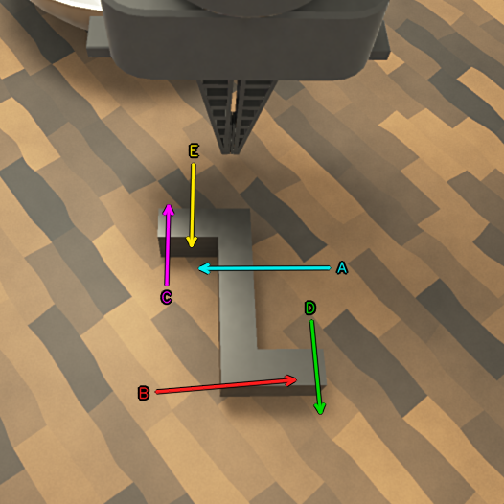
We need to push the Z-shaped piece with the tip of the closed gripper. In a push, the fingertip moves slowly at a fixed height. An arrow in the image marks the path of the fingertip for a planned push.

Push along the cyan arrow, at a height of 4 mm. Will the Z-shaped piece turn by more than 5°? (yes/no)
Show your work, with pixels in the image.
The push goes from (329, 268) to (200, 268).
In the image, it goes mostly left.
The center of mass is at (235, 299). Projected to the push's height, it's at (234, 304).
The push's line passes above the center of mass.
Pushing left, above the center of mass, turns it counterclockwise.
Answer: yes
